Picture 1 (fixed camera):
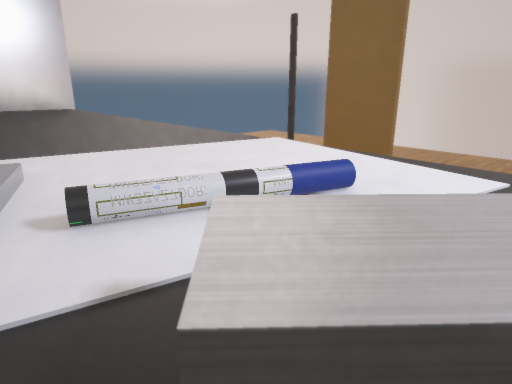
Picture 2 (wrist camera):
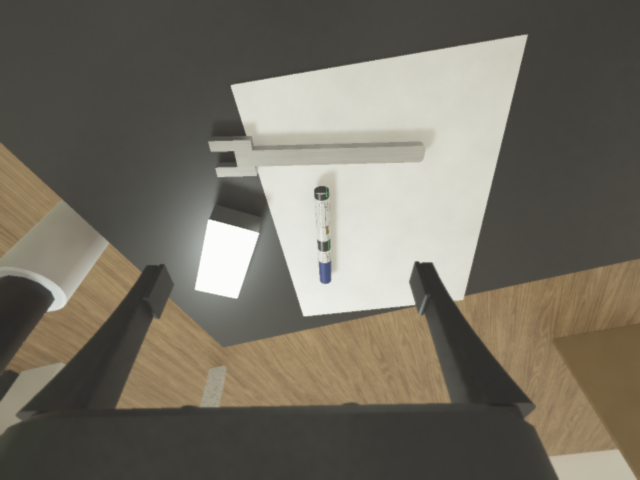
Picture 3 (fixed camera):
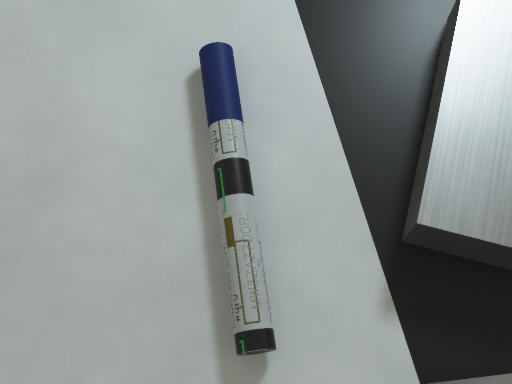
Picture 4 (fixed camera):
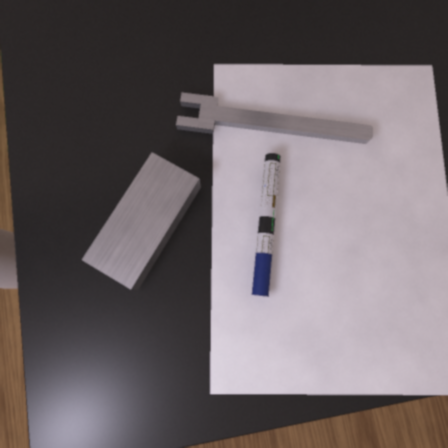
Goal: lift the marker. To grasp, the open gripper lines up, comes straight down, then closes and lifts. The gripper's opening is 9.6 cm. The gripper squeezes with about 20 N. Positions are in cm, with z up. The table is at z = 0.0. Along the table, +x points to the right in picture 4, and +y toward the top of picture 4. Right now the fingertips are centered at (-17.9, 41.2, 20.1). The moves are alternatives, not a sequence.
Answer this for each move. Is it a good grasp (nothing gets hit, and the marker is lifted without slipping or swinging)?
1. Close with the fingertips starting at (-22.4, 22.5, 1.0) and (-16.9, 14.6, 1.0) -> No.
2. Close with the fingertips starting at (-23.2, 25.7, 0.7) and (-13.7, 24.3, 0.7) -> Yes.
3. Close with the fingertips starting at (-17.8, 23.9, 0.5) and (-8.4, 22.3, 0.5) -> No.
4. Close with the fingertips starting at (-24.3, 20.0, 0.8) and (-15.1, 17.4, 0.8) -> Yes.
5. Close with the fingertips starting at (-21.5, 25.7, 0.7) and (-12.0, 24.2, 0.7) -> Yes.
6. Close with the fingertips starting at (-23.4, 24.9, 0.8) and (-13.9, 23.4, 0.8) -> Yes.
